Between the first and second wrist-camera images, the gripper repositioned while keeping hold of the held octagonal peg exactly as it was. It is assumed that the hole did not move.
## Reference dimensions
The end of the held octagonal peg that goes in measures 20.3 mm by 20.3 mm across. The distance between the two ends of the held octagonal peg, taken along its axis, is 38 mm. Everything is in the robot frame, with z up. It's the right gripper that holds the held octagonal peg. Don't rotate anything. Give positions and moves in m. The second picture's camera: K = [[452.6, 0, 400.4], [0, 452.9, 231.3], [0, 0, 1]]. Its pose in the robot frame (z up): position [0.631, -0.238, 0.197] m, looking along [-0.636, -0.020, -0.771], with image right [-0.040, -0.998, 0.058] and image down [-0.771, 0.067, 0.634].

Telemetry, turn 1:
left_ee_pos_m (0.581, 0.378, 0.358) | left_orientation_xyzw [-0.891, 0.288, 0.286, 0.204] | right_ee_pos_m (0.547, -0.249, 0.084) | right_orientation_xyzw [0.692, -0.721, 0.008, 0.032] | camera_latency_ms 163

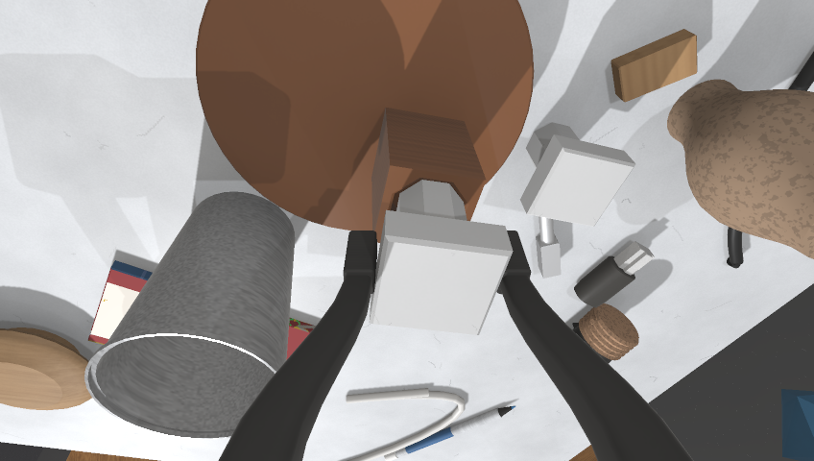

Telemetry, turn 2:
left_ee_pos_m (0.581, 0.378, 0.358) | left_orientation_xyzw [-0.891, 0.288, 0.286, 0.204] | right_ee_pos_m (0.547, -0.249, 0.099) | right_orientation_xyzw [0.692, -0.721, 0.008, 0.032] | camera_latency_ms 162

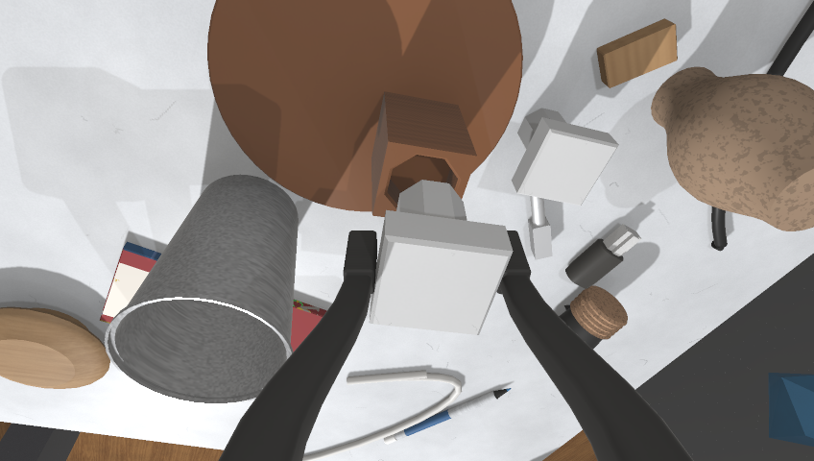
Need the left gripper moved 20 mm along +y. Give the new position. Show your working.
Now at (0.581, 0.378, 0.358)
Move by (0.000, 0.020, 0.000)
x: 0.581 + 0.000 = 0.581
y: 0.378 + 0.020 = 0.398
z: 0.358 + 0.000 = 0.358
Answer: (0.581, 0.398, 0.358)
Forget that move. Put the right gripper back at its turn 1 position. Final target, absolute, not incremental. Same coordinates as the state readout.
(0.547, -0.249, 0.084)
